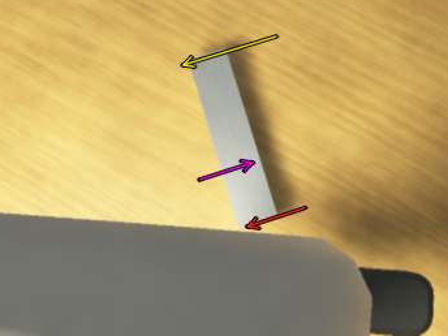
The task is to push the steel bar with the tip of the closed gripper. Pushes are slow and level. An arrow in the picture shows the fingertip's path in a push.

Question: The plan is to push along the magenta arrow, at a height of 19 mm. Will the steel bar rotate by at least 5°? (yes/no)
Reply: yes
